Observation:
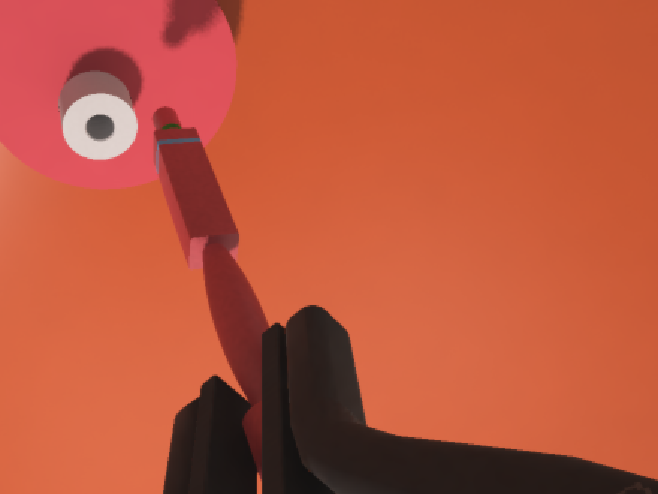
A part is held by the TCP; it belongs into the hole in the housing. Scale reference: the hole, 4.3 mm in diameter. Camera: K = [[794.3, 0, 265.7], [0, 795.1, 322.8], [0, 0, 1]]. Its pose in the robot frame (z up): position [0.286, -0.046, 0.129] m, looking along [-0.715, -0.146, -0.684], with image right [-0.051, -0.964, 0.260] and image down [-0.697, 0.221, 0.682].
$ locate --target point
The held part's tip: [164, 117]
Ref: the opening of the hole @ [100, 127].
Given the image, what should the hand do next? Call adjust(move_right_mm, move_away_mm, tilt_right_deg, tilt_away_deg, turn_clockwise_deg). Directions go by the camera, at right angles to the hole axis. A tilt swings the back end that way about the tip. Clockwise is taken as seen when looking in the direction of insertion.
adjust(-9.7, 2.3, -1, -3, 0)
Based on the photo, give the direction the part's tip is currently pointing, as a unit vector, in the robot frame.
[0.06, 0.02, -1.00]
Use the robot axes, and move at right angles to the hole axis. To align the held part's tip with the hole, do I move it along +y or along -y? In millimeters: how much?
+y, 9 mm
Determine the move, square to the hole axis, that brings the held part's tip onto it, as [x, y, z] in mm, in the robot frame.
[-3.0, 9.5, 0.0]
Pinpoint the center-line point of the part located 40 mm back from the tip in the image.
[234, 307]
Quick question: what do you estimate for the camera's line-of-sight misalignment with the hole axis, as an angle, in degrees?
30 deg
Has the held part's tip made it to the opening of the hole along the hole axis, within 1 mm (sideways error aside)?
No
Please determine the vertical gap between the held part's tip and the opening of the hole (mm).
5 mm
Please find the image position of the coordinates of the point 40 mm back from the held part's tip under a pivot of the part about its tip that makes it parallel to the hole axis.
[225, 295]
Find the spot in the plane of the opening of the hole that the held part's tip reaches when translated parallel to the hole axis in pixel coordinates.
[158, 99]
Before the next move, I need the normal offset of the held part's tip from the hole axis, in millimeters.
10 mm
